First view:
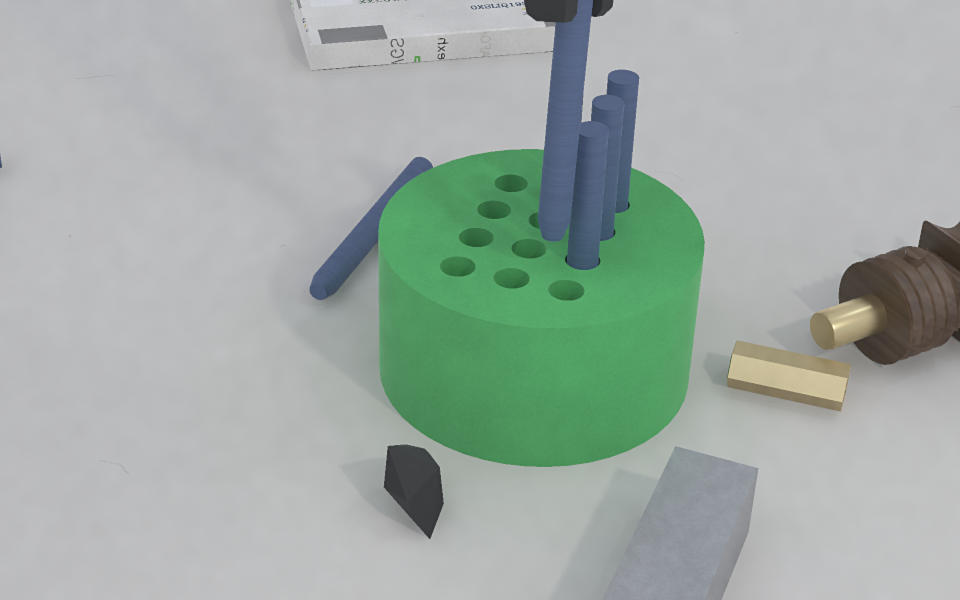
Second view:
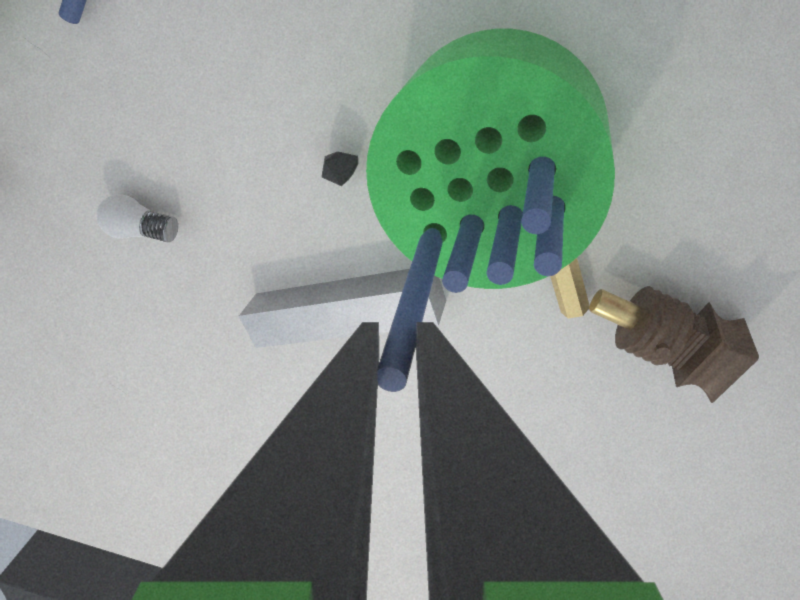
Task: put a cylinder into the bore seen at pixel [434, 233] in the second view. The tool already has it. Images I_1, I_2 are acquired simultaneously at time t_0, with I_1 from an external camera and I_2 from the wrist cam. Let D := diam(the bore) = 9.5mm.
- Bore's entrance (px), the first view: (566, 290)
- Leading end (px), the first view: (552, 236)
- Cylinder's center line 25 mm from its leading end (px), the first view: (560, 150)
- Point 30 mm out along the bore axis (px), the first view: (573, 192)
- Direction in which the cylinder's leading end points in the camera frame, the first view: [-0.06, 0.84, 0.54]
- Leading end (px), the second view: (432, 235)
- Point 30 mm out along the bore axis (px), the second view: (418, 274)
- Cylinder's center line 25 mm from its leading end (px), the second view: (422, 271)
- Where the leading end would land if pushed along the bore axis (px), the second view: (439, 218)
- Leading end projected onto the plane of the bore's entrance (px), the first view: (549, 278)
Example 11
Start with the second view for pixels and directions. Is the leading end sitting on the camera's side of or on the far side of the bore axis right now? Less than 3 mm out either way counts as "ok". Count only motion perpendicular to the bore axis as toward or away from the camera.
Camera's side
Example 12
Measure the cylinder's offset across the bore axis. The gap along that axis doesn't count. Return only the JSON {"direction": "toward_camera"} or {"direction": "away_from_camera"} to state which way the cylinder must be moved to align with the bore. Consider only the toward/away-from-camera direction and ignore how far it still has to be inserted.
{"direction": "away_from_camera"}
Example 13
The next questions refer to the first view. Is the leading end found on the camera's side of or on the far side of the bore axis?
Far side
